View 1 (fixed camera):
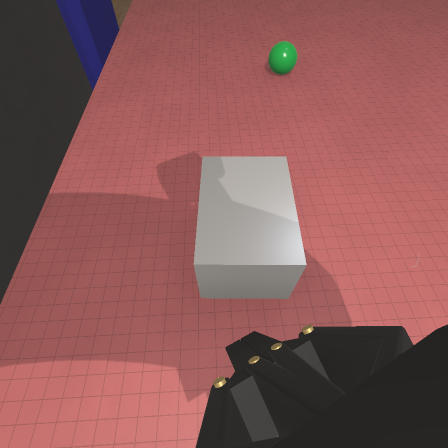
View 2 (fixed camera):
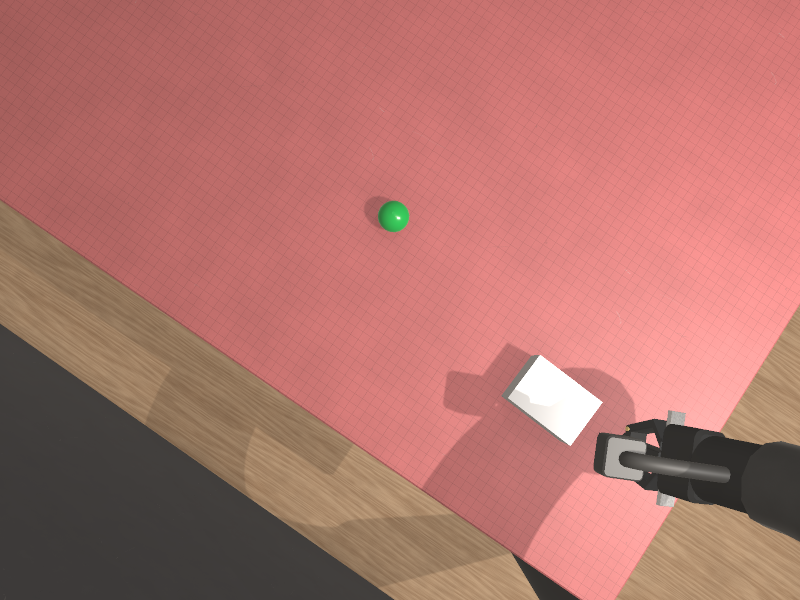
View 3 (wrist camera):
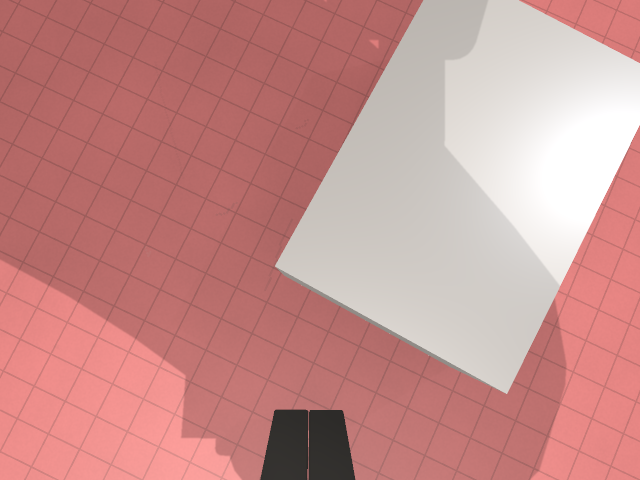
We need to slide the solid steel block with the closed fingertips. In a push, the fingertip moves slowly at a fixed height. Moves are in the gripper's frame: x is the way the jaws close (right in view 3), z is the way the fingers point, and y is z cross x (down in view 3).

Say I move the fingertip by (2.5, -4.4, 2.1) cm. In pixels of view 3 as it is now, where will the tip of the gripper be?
(398, 269)

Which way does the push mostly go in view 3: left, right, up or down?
up

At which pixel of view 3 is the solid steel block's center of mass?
(447, 190)

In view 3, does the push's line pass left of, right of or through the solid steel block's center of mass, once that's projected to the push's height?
Through it

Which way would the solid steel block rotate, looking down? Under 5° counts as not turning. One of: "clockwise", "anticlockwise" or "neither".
neither
